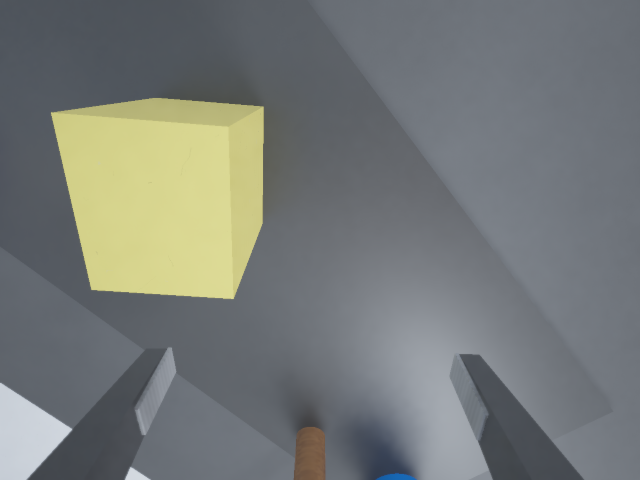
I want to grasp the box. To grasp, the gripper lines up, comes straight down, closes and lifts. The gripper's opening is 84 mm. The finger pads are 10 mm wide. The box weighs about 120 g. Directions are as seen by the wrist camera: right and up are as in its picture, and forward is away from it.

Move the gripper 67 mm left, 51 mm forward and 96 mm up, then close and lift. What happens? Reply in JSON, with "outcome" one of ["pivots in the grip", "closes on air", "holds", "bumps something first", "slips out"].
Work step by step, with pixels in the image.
Open fingertips: (69, 105) and (258, 110)
Their height above the table: 63 mm
Way in: clear.
The fingers overlap it by 29 mm from their tips.
Width at the pads: 64 mm
Once gripped, the pads press on it head-on.
Weight: about 120 g
Center of mass: (189, 185), 39 mm horizontally from the middle of where it's gripped
The pads can hold that.
Answer: {"outcome": "holds"}
